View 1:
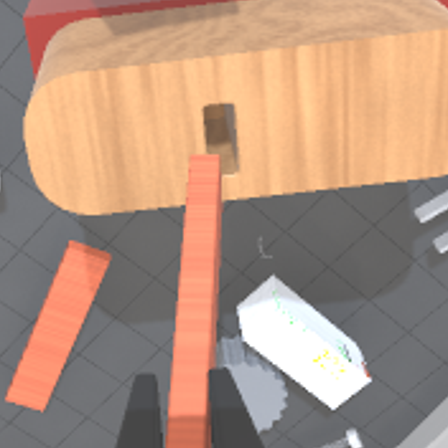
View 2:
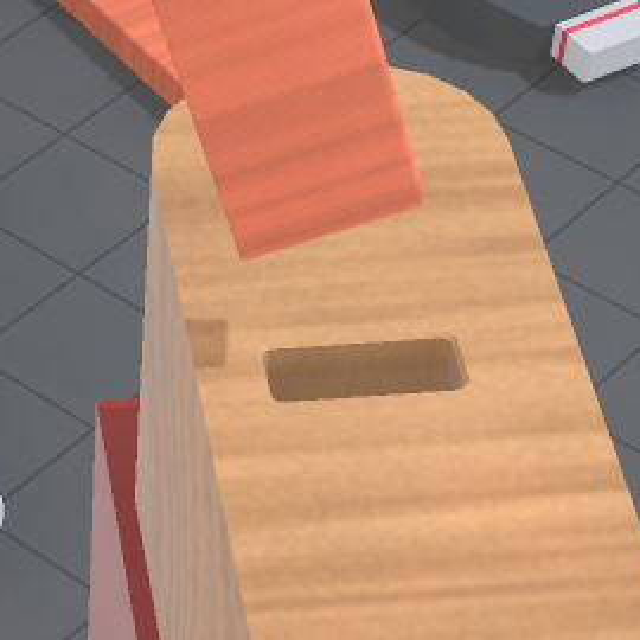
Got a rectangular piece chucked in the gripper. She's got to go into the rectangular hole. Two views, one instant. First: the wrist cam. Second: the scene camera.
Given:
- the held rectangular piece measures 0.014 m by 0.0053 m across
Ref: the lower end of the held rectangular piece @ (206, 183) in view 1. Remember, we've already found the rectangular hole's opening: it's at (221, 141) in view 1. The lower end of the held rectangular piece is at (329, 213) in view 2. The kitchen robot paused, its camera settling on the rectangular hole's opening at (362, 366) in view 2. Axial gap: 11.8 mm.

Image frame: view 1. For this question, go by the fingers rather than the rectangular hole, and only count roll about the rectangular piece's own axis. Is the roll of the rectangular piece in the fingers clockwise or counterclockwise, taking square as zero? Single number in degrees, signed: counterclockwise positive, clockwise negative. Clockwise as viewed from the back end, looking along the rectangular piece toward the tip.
1.2
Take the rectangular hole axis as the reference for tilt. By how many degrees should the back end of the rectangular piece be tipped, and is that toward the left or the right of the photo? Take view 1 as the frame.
9.7°, toward the right.
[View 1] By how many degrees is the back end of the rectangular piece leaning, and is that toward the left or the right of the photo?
9.7°, toward the left.
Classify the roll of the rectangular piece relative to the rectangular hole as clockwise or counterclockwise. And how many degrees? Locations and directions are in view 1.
Clockwise, 2.1°
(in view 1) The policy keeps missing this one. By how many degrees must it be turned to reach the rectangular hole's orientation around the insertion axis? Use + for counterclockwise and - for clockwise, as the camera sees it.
2.1°
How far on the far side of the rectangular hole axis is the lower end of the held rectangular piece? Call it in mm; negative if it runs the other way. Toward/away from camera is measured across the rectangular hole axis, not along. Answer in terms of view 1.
2.5
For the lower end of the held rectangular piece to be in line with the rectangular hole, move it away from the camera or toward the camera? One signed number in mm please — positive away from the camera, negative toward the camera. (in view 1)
-2.5
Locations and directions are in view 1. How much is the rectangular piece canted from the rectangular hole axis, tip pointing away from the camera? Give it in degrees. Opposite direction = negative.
-17.6
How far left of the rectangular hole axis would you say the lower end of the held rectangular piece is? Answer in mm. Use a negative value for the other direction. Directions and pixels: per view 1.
4.2
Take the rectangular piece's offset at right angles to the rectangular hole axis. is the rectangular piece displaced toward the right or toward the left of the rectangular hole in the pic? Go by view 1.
toward the left
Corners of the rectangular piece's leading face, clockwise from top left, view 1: (189, 154), (220, 153), (222, 210), (194, 210)
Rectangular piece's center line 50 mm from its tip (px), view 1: (190, 421)
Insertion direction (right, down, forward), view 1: [-0.02, -0.51, 0.86]
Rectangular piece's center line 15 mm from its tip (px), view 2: (274, 42)
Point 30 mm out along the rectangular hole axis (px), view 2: (405, 37)
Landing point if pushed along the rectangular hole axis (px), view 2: (315, 334)
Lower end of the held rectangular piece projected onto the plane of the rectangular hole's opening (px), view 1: (202, 157)
